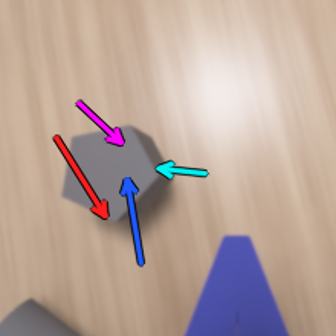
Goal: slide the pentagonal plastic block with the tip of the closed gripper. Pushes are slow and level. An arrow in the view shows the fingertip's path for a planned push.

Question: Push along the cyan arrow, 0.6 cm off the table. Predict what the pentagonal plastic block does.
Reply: It slides along with almost no turn.
